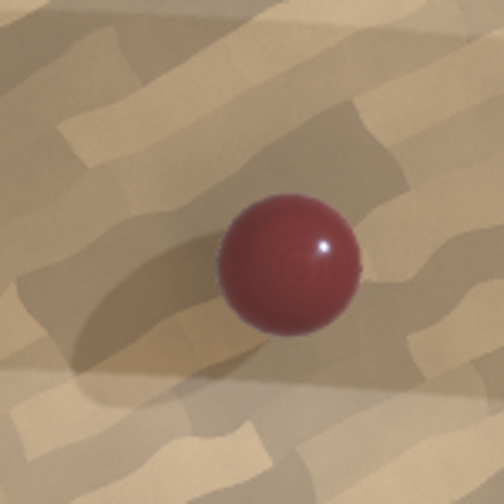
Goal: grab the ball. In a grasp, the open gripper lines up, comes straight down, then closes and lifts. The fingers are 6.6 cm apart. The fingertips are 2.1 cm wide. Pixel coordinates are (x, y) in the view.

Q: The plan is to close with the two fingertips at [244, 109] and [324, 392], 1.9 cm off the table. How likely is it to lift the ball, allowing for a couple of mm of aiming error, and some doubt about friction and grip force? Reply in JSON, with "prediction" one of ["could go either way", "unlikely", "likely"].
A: {"prediction": "likely"}
